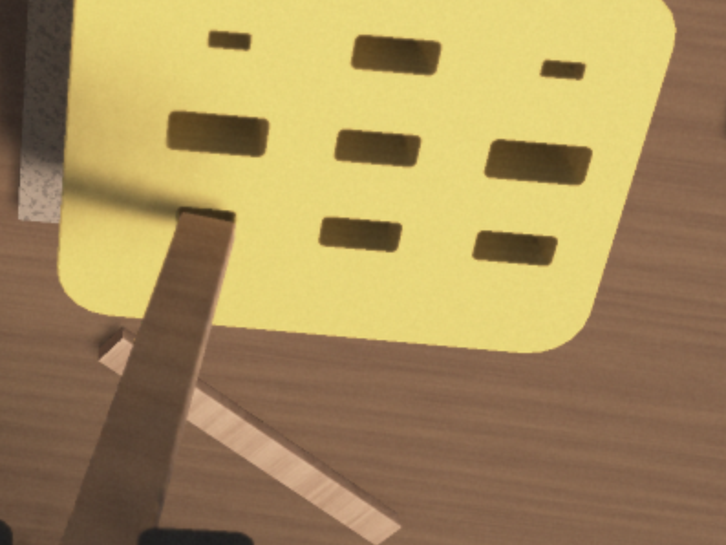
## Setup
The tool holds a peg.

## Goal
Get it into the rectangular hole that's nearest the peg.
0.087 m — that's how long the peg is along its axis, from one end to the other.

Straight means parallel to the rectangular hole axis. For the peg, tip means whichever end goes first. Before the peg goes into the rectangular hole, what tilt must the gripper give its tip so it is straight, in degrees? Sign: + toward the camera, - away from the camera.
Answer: +3°
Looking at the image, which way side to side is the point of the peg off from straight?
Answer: Right
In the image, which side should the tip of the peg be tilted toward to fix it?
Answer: Left
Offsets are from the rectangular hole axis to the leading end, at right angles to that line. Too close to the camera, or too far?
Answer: Too close.
